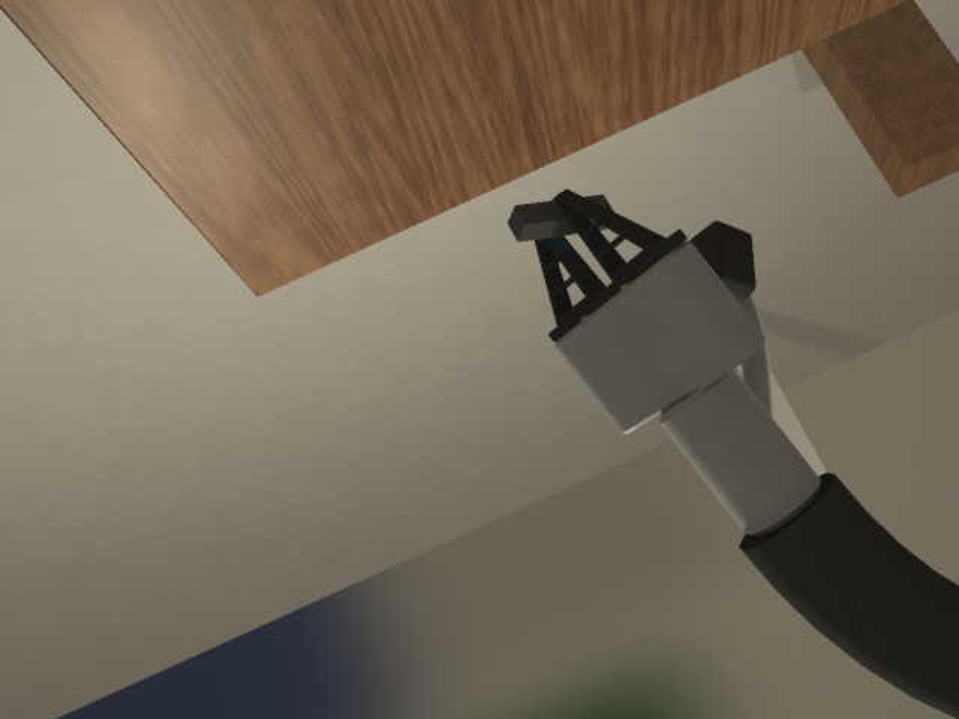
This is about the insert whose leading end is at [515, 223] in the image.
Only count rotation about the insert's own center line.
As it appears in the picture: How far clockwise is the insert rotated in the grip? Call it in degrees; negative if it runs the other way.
-14

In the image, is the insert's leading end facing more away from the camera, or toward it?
Toward
